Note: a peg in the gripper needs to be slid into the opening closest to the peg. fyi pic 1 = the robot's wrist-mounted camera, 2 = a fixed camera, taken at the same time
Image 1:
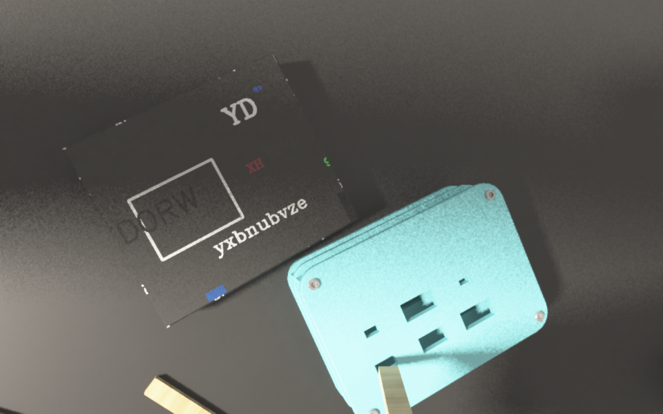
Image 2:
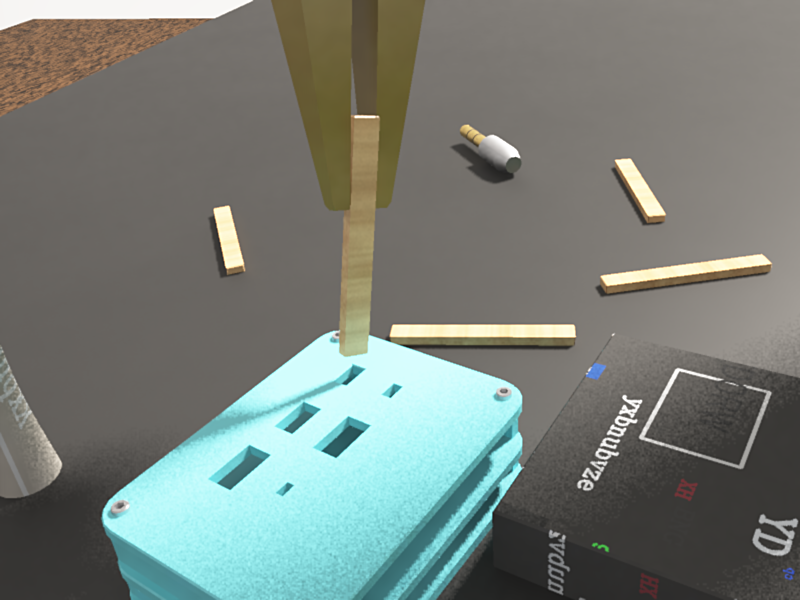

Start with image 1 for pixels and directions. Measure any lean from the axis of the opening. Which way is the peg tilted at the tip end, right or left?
Right
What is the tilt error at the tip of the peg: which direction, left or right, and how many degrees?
Right, 14°
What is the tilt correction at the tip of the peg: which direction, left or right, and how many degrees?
Left, 14°
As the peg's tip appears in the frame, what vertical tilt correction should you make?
Tip tilted down
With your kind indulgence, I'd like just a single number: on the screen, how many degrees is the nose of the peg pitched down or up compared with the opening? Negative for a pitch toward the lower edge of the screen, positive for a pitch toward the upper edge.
+8°
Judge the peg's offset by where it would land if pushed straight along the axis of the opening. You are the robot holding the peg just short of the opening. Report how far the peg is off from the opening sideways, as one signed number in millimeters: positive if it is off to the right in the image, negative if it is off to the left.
-2 mm
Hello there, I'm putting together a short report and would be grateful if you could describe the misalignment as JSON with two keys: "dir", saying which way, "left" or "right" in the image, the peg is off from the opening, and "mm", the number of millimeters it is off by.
{"dir": "left", "mm": 2}
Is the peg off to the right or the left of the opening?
It's off to the left.
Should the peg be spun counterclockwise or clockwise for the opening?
Counterclockwise
